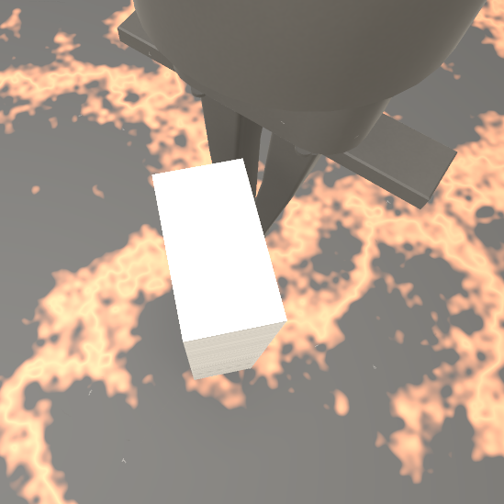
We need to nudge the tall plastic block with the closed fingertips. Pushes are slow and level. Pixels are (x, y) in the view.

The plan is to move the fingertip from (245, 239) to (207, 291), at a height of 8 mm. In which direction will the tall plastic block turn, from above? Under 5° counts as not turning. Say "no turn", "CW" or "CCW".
CCW
